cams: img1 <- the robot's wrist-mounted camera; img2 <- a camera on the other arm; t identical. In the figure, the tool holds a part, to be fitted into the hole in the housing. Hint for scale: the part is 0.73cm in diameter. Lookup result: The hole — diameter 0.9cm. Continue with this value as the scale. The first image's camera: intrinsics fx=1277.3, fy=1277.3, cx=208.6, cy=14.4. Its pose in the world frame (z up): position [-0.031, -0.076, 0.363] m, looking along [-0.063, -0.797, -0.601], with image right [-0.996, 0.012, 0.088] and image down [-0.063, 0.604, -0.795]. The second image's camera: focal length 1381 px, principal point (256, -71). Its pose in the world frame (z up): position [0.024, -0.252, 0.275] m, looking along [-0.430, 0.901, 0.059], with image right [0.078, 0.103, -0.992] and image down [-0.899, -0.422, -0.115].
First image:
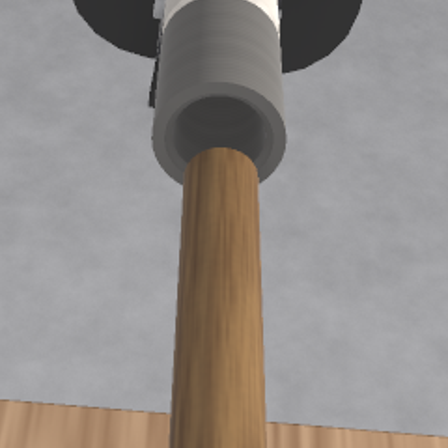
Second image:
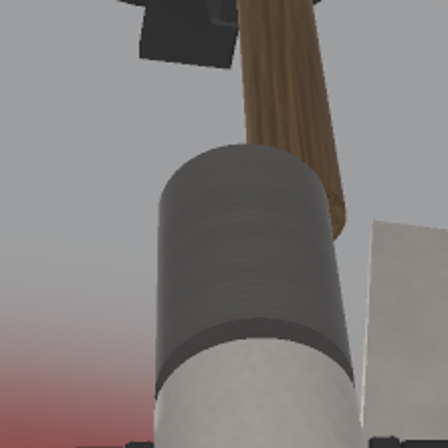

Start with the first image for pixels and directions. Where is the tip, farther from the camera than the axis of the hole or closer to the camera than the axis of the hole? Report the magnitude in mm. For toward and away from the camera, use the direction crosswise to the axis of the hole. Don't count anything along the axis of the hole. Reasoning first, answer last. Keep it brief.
The first image: tip at (220, 178), hole at (218, 139)
The second image: tip at (299, 218), hole at (243, 211)
Let g be the gap along the axis, d the offset away from the first image's camera, and s the offset to the right in the first image
s ≈ 0.3 mm
In the first image it looks 3.8 mm out along the axis: 0.55 g + 0.83 d = 3.8
In the second image it looks -0.8 mm out along the axis: 0.64 g - 0.15 d - 0.75 s = -0.8
Solving: g = 0.2 mm, d = 4.5 mm
Final answer: 4.5 mm farther

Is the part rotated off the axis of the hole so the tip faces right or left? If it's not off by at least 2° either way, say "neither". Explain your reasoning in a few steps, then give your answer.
Tip at (220, 178)
30 mm back along its center line: (218, 406)
If it were straight, that would be at (217, 405)
The difference has a component of 0.9 px right
At about 13.02 px/mm, that's 0.9 / 13.02 = 0.1 mm
Its tail end leans asin(0.1 / 30) = 0° that way
Final answer: neither
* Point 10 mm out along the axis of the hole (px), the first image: (217, 202)
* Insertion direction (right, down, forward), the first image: [0.02, -0.47, 0.88]
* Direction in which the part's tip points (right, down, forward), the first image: [0.01, -0.47, 0.88]
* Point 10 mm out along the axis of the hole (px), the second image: (238, 133)
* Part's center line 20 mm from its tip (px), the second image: (282, 72)
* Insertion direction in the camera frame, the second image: [0.05, 0.47, -0.88]
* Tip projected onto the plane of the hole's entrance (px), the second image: (299, 219)
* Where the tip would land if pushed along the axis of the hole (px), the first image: (220, 177)

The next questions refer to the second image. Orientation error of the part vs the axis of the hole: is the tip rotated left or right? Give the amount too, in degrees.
0°
